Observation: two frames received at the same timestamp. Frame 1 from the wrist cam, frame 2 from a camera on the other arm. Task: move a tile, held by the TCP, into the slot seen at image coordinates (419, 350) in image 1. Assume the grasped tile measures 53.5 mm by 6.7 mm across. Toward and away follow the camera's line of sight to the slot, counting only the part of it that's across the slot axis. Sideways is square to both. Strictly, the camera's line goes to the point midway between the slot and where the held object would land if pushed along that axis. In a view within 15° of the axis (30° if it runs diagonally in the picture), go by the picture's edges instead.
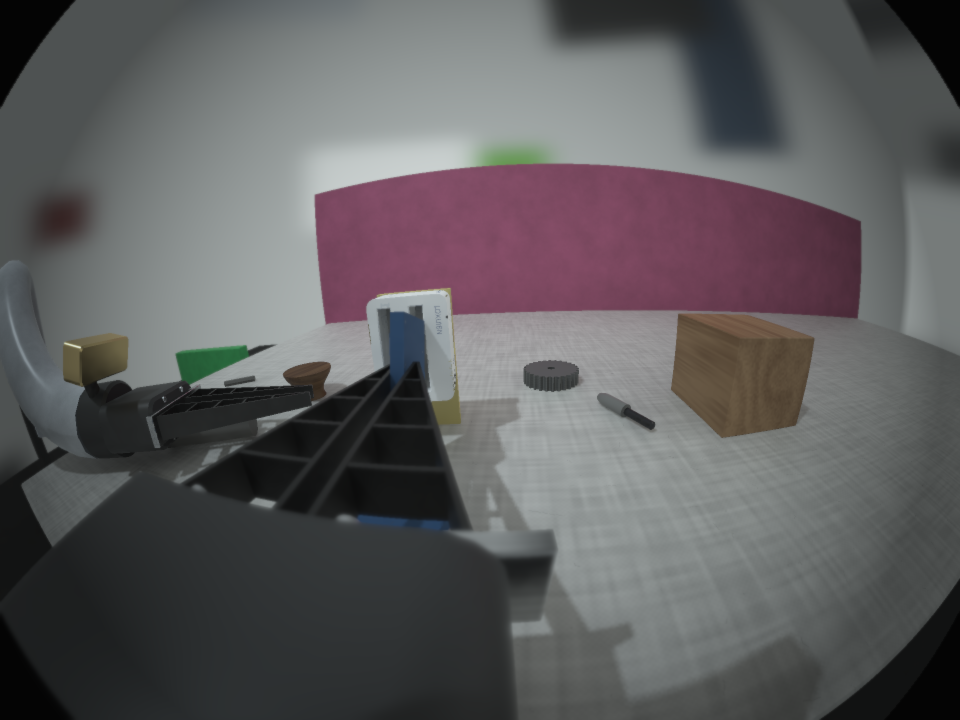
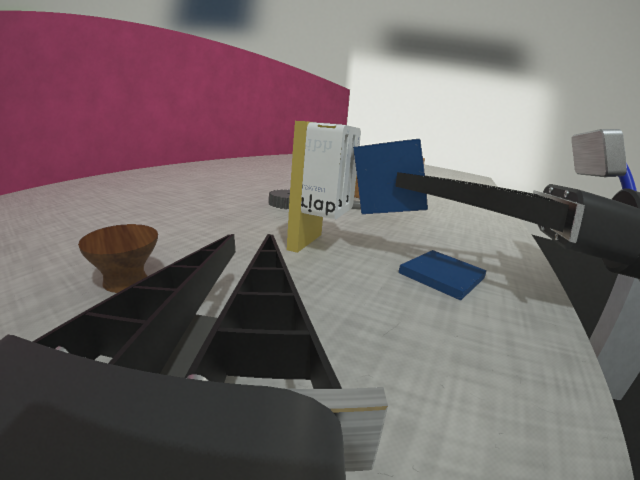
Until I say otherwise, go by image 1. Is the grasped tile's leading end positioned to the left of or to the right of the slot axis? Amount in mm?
right, 4.3 mm

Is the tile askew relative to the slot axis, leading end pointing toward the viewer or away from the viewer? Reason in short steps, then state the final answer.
Leading end at [419, 365]
50 mm back along its center line: [398, 369]
If it were straight, that would be at [403, 396]
The difference has a component of 19.4 px toward the viewer
At about 1.95 px/mm, that's 19.4 / 1.95 = 9.9 mm
Its tail end leans asin(9.9 / 50) = 11° that way, so its leading end points away from the viewer
Final answer: away

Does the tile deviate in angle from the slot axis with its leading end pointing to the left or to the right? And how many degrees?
right, 9 degrees

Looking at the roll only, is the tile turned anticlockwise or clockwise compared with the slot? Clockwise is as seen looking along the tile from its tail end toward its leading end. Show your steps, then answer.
Across its leading end, its midline runs from [419, 321] to [419, 408]
Matched to the slot, that would run from [416, 321] to [422, 408]
So it's rolled about 3° clockwise
Final answer: clockwise

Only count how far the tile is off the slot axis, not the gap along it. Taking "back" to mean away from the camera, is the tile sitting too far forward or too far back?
too far back

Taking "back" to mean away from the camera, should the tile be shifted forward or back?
forward
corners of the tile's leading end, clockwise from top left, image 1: [413, 321], [424, 321], [425, 408], [414, 408]
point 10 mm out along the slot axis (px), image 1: [417, 354]
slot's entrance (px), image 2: [351, 169]
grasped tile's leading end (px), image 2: [358, 180]
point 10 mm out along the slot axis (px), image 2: [363, 171]
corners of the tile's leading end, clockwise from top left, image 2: [353, 146], [355, 147], [363, 213], [361, 214]
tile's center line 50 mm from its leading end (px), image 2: [421, 174]
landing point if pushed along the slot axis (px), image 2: [350, 179]
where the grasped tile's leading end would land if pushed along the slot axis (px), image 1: [421, 361]

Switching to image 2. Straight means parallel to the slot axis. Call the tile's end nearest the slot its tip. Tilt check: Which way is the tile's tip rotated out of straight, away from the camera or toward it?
The tip is rotated 3° away from the camera.

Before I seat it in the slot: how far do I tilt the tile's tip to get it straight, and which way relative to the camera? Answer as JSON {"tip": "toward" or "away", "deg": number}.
{"tip": "toward", "deg": 3}

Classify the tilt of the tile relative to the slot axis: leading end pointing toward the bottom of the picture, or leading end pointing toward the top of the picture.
down

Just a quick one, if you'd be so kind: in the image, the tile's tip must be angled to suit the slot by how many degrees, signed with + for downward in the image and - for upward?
-15°
